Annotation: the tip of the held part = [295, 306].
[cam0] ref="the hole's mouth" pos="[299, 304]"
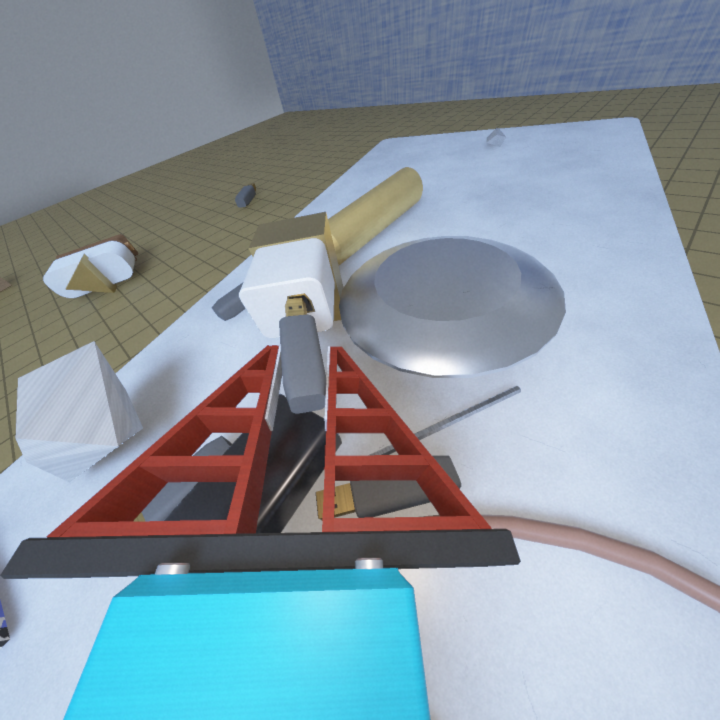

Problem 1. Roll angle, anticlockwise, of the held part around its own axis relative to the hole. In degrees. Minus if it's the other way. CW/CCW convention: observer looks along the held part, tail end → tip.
-12.7
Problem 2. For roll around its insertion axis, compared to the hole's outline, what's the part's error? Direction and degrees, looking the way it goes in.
Clockwise 12.7°
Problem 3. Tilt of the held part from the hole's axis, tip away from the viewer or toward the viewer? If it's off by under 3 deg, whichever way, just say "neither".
away
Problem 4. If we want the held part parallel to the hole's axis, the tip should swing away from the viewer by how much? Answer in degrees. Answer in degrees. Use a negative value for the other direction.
-4.3
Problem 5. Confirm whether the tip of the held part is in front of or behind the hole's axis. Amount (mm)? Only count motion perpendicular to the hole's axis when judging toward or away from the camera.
0.7 mm behind
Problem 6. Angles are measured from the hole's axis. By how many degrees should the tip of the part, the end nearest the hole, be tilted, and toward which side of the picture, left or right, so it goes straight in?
10.1° to the right
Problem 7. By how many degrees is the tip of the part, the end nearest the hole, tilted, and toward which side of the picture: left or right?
10.1° to the left
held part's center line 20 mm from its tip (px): [299, 341]
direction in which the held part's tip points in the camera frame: [-0.21, -0.76, 0.62]
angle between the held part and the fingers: 11.0 deg
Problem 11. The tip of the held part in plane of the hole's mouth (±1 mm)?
yes
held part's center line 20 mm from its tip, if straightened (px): [288, 343]
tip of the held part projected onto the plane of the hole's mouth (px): [295, 304]
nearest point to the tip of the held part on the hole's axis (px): [299, 305]
